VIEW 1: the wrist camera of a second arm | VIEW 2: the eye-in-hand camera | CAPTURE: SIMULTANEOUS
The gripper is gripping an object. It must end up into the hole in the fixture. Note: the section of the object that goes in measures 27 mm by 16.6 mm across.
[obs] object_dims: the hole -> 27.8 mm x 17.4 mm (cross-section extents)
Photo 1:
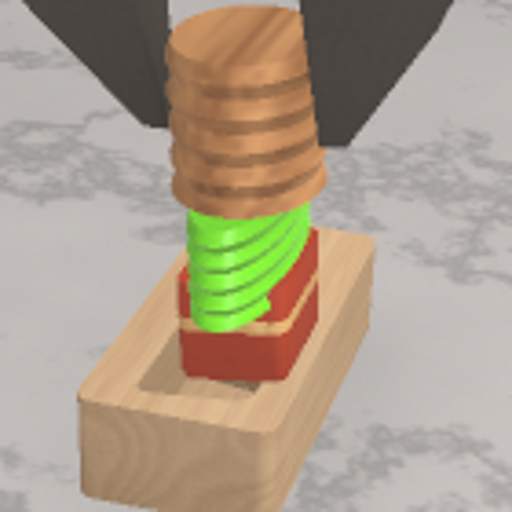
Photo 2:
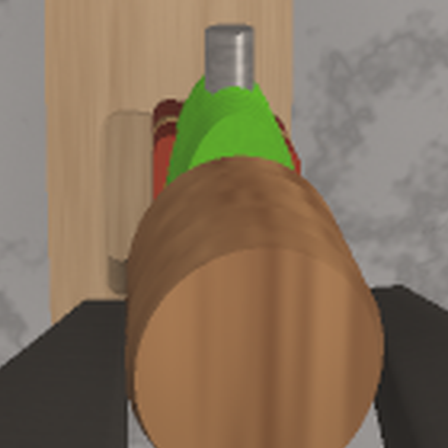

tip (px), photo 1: (254, 344)
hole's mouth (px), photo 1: (214, 354)
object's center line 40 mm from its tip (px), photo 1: (248, 101)
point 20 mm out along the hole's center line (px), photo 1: (217, 239)
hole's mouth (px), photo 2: (173, 208)
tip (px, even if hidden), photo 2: (217, 189)
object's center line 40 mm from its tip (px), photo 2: (247, 329)
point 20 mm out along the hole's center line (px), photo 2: (189, 270)
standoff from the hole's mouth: 1 mm
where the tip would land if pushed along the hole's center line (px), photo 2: (216, 186)
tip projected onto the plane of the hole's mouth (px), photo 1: (253, 351)

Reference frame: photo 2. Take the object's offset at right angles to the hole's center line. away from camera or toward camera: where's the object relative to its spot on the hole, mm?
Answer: toward camera, 2 mm

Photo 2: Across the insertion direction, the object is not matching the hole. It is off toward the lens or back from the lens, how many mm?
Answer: Toward the lens, 2 mm.

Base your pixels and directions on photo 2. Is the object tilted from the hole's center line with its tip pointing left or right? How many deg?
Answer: right, 3 deg

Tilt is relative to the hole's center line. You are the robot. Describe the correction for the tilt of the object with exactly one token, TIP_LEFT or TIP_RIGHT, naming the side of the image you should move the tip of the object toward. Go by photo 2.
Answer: TIP_LEFT

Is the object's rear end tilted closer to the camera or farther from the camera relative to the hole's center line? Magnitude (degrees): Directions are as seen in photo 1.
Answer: farther, 1 deg
